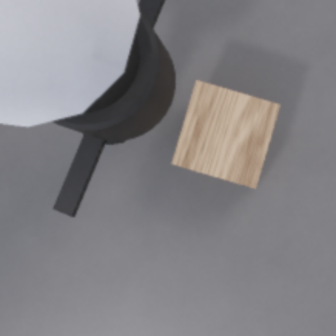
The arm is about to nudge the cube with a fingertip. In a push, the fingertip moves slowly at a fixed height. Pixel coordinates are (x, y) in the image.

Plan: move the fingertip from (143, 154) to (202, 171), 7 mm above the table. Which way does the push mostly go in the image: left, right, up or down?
right

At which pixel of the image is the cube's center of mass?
(227, 137)

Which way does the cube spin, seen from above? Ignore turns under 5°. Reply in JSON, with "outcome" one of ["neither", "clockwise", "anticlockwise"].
{"outcome": "anticlockwise"}
